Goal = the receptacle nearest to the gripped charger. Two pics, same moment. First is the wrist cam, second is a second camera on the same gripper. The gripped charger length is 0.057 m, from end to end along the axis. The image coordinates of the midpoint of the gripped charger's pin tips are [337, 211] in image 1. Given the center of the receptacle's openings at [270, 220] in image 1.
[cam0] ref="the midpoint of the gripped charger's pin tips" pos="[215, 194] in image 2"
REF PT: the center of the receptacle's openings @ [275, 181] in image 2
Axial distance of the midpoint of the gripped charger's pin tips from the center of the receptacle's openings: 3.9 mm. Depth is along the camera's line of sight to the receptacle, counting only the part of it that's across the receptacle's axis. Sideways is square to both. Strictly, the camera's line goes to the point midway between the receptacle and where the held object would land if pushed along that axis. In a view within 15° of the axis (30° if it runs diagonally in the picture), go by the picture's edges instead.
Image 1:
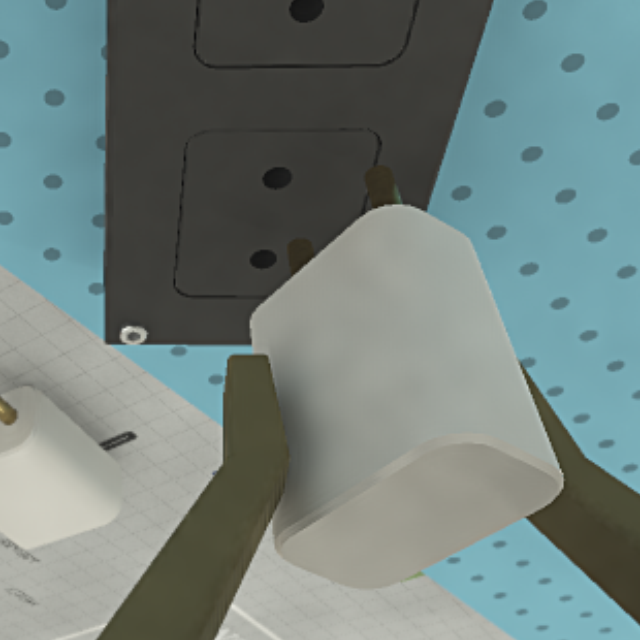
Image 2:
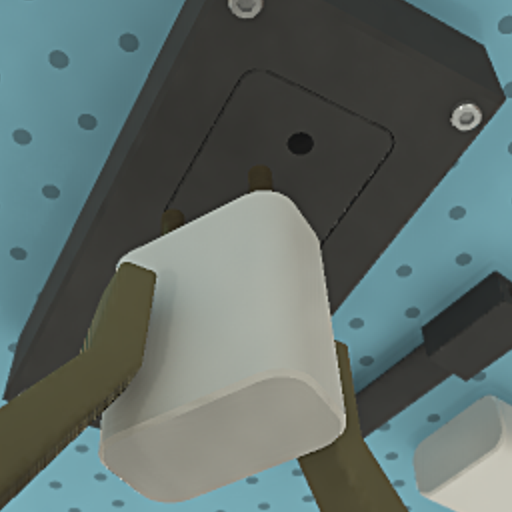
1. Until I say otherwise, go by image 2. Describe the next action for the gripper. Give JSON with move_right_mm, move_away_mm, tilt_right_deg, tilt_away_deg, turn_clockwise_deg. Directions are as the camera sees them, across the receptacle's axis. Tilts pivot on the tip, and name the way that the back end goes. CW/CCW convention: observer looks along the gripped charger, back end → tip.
{"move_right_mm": 11.2, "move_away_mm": -0.5, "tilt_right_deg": -3, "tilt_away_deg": -1, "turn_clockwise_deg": -32}

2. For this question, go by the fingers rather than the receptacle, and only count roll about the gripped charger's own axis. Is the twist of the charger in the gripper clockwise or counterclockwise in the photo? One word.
clockwise

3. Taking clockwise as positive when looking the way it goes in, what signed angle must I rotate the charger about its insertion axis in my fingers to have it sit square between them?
-32°

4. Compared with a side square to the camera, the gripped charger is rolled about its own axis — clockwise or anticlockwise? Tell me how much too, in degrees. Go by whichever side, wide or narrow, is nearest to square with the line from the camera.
31 degrees anticlockwise

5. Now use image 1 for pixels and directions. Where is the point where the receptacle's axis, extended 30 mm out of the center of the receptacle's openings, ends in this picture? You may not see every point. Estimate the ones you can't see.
[300, 353]

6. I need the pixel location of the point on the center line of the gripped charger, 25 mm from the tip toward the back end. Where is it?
[363, 322]

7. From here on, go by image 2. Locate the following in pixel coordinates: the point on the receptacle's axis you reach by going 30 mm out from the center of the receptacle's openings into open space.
[279, 287]

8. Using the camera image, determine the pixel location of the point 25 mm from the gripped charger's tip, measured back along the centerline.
[218, 287]

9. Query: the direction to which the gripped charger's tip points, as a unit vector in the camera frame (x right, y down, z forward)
[-0.08, -0.70, 0.71]

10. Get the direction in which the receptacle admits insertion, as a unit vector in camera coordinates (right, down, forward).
[-0.04, -0.68, 0.73]

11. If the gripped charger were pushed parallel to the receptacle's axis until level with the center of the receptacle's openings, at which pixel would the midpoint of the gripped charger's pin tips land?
[216, 182]

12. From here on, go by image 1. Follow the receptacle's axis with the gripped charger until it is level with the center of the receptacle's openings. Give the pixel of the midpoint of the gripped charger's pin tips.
[332, 196]
